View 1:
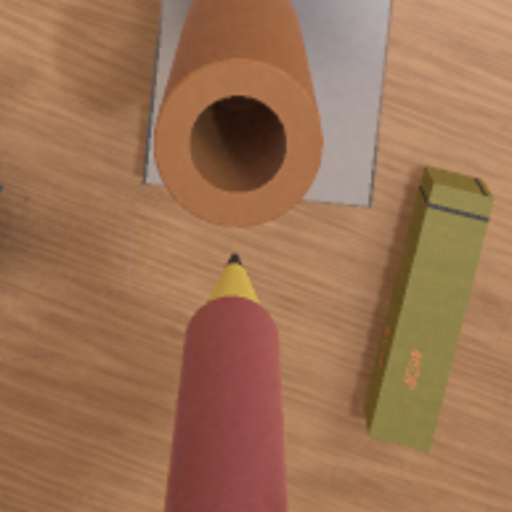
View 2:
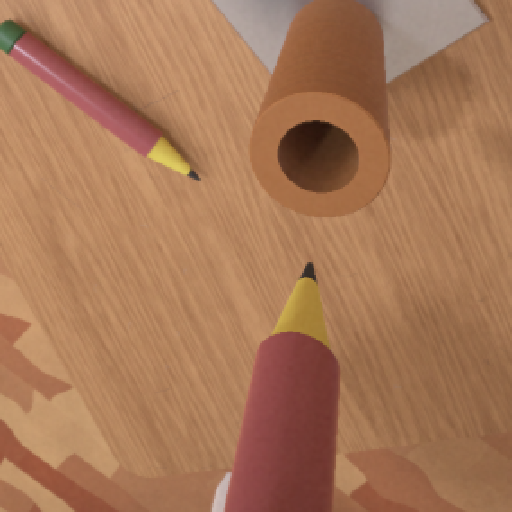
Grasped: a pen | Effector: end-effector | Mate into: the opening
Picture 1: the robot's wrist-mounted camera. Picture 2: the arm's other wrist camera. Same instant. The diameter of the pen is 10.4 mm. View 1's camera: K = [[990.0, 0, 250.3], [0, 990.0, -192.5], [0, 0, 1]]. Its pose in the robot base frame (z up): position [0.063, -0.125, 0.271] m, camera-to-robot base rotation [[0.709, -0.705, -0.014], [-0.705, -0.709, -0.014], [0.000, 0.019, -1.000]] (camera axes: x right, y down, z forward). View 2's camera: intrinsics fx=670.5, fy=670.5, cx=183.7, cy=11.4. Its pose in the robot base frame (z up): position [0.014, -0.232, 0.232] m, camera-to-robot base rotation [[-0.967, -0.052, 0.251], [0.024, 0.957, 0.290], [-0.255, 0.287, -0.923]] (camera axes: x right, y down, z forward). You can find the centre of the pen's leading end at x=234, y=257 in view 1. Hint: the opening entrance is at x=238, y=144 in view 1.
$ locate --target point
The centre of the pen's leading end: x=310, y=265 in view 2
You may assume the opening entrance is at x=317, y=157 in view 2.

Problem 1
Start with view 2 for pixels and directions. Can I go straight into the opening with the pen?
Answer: Yes. It's lined up and straight, so push it straight in.
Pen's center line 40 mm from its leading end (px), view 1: x=227, y=471
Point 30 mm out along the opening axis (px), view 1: x=235, y=224
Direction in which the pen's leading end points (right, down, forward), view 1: [0.00, -0.02, 1.00]
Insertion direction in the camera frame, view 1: [0.00, -0.02, 1.00]
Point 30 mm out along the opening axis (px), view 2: x=304, y=249
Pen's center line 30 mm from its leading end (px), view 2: x=287, y=440
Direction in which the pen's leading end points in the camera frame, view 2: [0.26, -0.29, 0.92]
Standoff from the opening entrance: 35.4 mm
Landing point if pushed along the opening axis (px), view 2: x=324, y=152
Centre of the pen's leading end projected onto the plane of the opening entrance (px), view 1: x=238, y=155
